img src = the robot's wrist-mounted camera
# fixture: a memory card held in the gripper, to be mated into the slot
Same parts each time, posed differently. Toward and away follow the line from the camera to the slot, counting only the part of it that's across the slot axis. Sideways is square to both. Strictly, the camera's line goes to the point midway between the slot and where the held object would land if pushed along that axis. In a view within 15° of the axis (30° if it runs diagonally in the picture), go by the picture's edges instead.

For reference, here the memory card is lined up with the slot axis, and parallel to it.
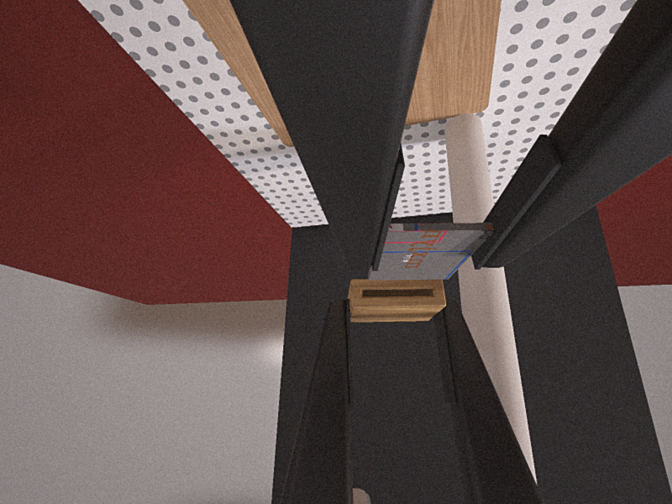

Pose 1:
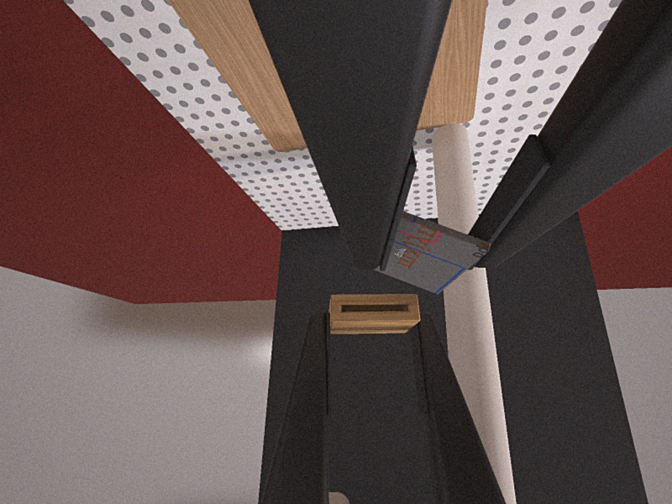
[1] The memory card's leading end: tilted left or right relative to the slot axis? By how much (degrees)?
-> Left, 2°

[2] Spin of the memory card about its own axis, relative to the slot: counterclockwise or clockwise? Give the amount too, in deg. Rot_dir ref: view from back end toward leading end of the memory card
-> Clockwise, 22°

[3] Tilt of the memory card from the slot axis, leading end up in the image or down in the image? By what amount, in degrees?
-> 0°

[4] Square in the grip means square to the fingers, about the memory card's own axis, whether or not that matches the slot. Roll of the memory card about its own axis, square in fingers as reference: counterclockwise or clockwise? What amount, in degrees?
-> Clockwise, 22°
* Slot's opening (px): [375, 307]

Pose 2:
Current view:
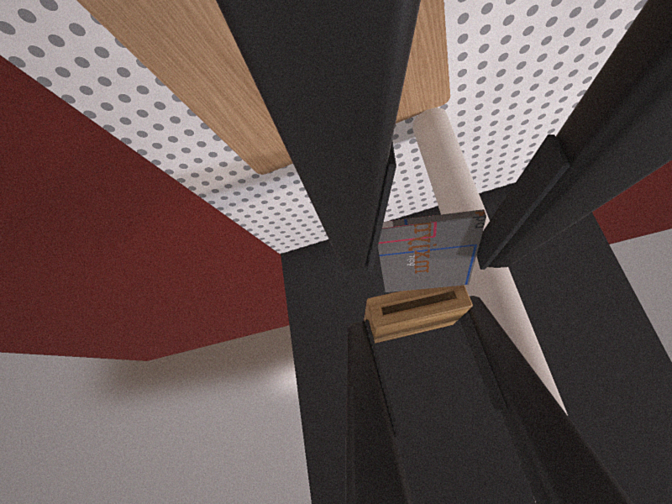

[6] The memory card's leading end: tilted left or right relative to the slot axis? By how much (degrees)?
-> Right, 12°

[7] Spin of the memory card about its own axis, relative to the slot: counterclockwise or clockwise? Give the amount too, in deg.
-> Clockwise, 11°

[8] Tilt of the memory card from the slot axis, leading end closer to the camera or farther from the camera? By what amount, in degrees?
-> Closer, 1°

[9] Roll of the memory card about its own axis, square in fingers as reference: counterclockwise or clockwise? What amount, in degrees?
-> Clockwise, 1°
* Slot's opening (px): [419, 302]

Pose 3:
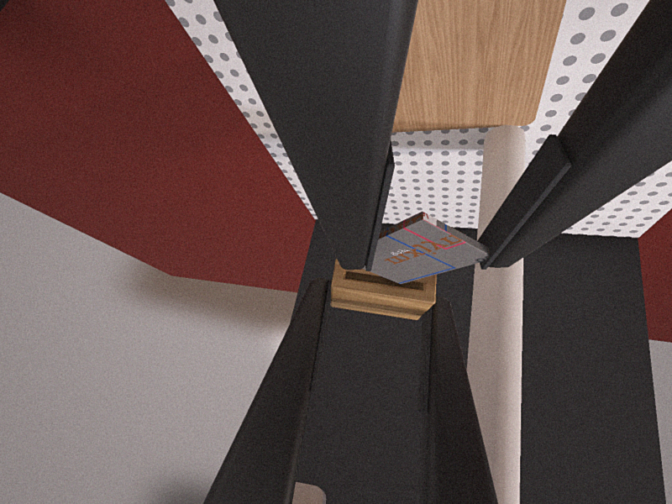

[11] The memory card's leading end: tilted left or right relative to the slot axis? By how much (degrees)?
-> Left, 31°

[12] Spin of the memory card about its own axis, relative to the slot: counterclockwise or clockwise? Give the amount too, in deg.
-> 0°

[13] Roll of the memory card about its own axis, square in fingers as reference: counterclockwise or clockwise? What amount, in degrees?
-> Clockwise, 12°
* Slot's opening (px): [384, 279]

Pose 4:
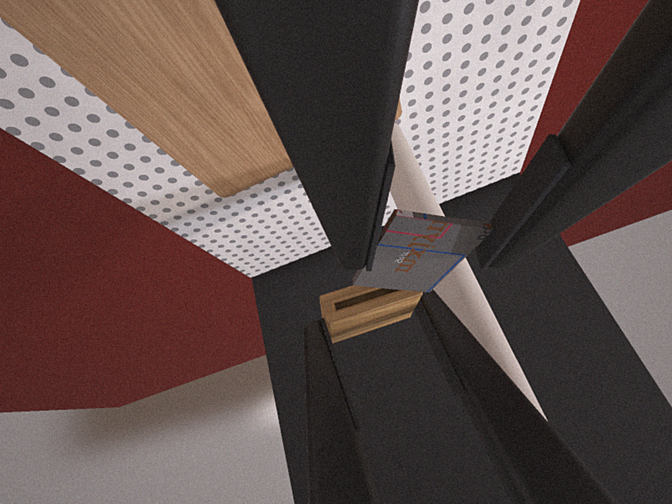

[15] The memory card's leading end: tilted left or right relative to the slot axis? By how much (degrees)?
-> Left, 13°

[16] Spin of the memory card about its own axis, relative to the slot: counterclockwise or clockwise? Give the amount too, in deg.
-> Clockwise, 17°

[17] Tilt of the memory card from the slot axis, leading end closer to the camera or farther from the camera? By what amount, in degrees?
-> Closer, 9°

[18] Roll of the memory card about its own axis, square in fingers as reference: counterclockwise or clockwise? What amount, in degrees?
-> 0°
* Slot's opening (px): [371, 294]

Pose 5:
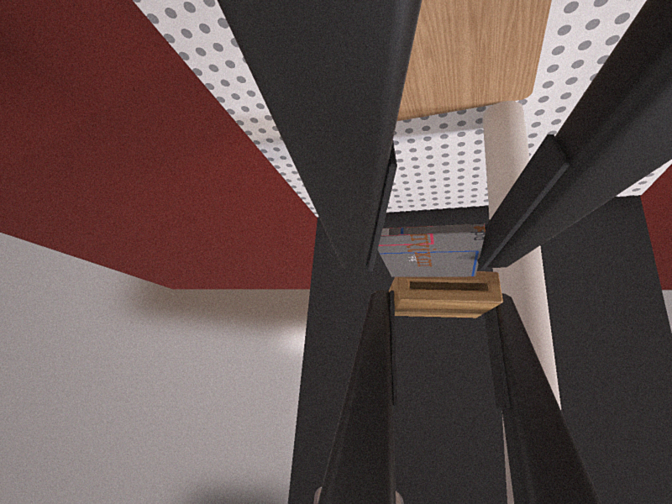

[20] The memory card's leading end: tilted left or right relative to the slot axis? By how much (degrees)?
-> Right, 16°

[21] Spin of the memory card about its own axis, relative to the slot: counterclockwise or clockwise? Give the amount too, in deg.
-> Clockwise, 3°

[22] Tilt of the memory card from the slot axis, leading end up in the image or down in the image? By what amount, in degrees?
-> Up, 1°

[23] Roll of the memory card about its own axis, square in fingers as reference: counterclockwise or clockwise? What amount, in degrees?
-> Clockwise, 6°
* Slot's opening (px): [449, 285]

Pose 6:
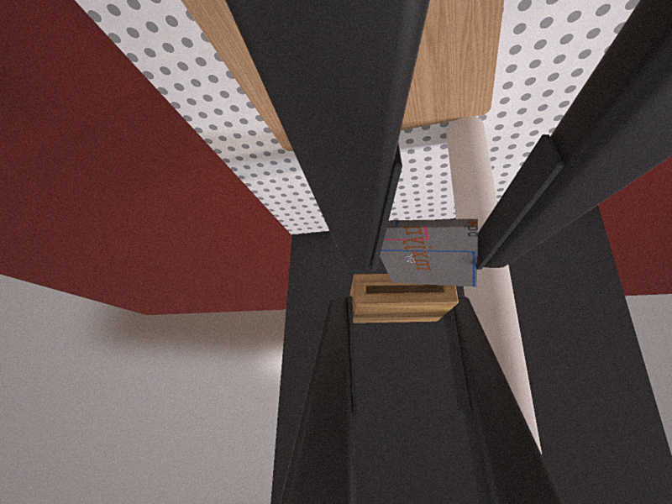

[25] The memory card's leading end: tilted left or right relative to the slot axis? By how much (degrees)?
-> Right, 20°

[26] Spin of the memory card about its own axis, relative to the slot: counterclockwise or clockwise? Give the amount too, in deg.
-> Clockwise, 12°

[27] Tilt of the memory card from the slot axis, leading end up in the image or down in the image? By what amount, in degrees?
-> Down, 4°

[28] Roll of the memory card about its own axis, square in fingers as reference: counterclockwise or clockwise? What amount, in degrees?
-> Clockwise, 13°
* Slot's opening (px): [405, 288]
